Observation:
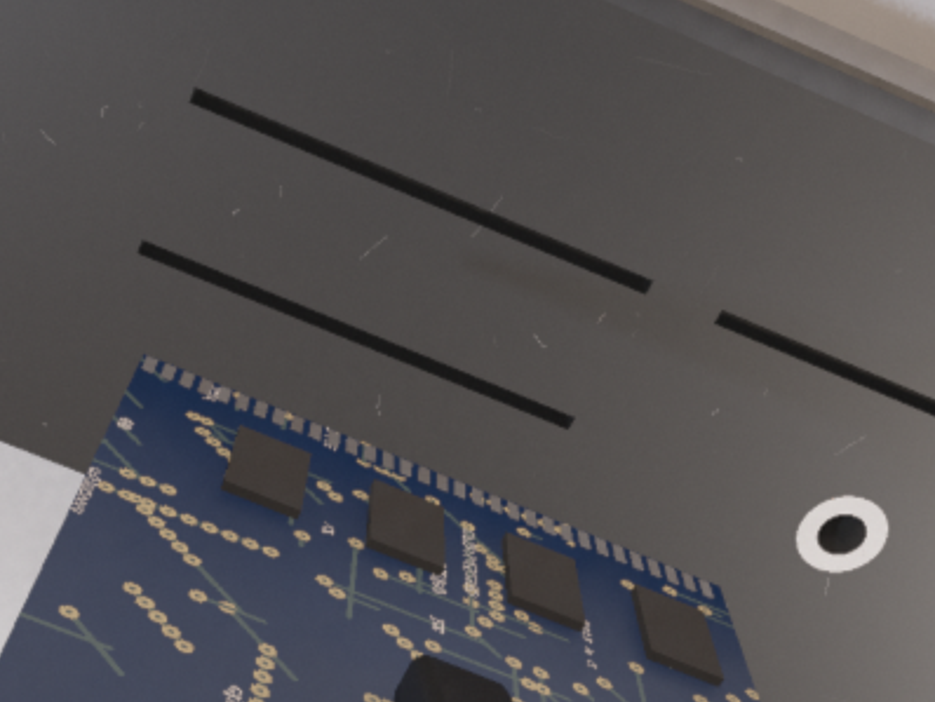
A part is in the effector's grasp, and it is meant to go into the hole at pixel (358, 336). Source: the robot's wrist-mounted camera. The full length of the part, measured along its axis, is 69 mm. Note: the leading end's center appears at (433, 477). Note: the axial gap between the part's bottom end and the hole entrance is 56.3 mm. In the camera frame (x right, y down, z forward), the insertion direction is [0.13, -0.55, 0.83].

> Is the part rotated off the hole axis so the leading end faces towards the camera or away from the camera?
away
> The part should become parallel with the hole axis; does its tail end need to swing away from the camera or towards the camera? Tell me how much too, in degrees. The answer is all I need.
away, 2.0°
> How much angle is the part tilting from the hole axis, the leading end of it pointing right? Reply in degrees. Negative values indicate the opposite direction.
-0.7
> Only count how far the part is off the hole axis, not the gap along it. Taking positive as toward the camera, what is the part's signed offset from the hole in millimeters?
+7.6 mm
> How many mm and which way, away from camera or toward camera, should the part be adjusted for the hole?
7.6 mm away from the camera.
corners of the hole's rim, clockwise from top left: (146, 241), (571, 415), (564, 428), (141, 255)
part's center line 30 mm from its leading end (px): (434, 625)
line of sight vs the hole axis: 21.7°
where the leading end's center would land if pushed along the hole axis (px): (439, 289)
